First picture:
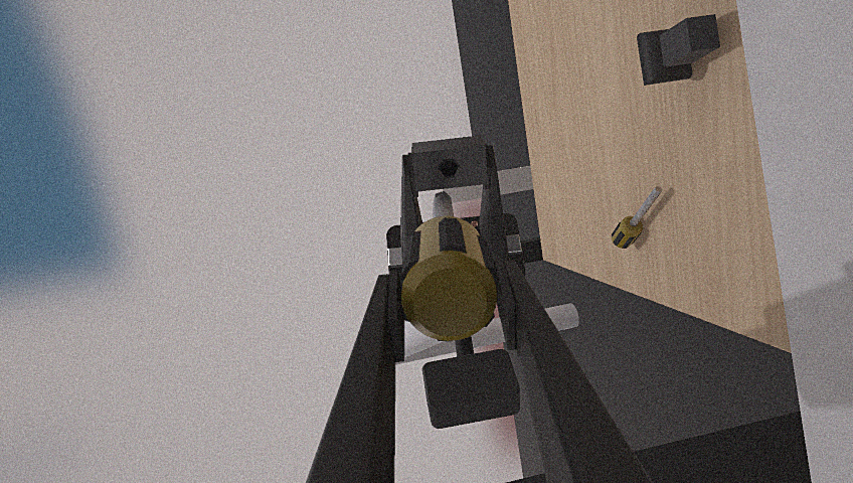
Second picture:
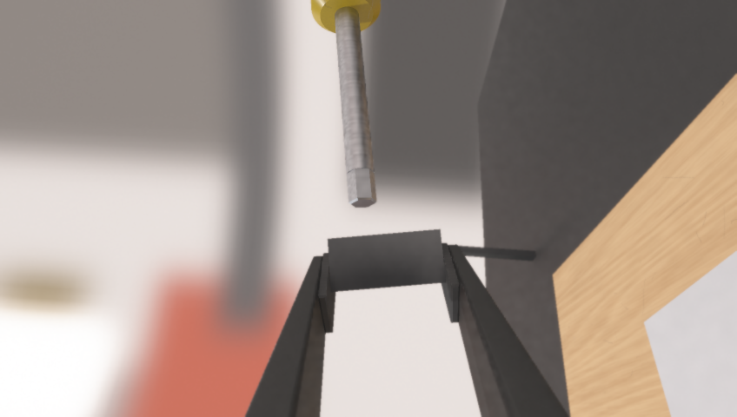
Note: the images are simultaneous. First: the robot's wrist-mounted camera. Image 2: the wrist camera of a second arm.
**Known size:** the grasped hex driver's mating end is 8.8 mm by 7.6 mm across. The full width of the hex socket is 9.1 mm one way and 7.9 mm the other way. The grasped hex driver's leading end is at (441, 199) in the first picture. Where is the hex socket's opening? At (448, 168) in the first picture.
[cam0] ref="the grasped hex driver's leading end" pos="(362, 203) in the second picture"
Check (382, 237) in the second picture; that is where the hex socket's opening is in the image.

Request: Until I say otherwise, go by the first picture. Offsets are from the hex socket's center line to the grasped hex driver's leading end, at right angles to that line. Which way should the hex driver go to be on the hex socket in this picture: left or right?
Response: right
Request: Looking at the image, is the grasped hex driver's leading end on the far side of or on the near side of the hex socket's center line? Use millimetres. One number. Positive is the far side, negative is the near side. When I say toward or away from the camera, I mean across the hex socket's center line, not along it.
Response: 11.0
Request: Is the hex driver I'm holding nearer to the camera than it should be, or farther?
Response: It's farther than it should be.
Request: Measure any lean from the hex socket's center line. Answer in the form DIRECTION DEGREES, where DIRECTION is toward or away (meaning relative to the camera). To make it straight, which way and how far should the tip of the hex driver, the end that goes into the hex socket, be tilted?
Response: toward 10
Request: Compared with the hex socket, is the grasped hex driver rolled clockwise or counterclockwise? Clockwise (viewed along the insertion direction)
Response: counterclockwise
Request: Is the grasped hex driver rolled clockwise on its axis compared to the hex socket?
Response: no
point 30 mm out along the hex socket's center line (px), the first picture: (453, 193)
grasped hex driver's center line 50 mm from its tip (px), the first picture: (444, 230)
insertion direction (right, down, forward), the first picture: [-0.04, -0.49, 0.87]
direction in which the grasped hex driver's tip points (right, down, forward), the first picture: [0.00, -0.32, 0.95]
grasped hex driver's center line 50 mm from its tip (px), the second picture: (351, 67)
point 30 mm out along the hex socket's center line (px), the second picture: (374, 148)
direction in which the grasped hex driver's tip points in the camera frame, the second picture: [0.09, 0.94, -0.32]
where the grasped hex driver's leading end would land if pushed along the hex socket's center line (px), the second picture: (365, 234)
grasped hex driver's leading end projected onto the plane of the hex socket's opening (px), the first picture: (441, 191)
